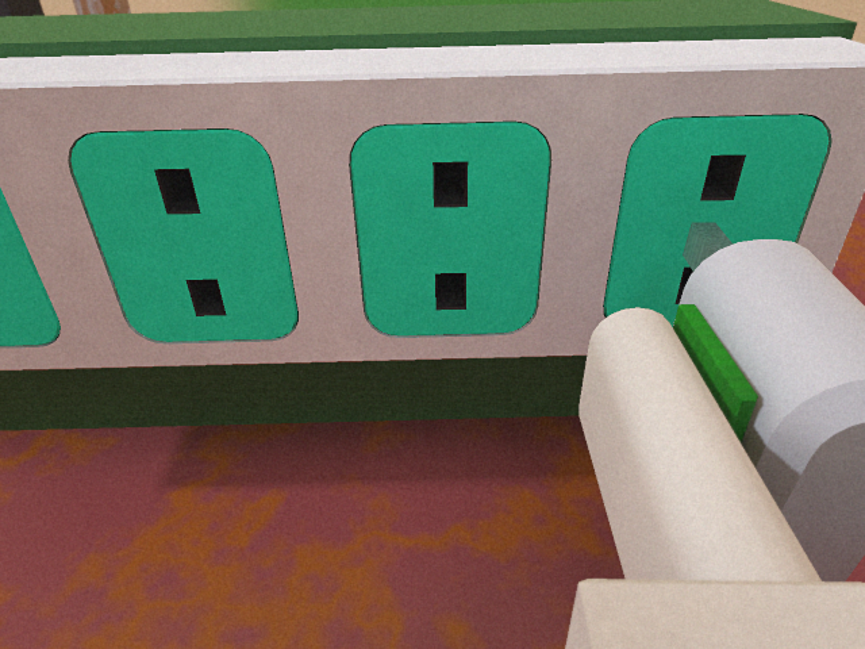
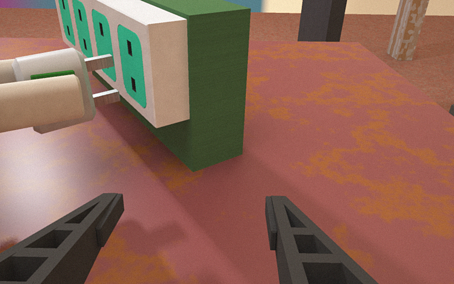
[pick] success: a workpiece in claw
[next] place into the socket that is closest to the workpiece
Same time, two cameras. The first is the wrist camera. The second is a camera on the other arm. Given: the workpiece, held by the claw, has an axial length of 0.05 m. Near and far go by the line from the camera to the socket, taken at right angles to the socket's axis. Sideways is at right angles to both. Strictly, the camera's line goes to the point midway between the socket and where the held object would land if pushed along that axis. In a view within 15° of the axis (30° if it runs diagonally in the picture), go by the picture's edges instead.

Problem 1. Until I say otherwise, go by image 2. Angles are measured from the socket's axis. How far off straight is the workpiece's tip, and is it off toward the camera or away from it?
2°, toward the camera
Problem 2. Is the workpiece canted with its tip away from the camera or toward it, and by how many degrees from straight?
Tip toward the camera, 2°
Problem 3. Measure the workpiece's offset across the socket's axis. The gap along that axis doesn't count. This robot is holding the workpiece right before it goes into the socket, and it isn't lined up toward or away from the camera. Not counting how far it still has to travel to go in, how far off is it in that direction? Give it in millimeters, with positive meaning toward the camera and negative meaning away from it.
-8.4 mm
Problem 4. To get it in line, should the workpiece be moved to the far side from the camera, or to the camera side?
To the camera side, 8.4 mm.
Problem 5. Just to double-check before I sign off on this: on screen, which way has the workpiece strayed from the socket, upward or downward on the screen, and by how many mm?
Downward, 4.5 mm
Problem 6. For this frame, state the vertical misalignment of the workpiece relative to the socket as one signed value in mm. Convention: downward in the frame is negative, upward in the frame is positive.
-4.5 mm
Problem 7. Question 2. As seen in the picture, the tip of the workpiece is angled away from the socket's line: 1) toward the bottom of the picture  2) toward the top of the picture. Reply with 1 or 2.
2
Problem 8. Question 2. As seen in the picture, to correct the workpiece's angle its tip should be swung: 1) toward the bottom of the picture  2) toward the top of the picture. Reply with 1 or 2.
1
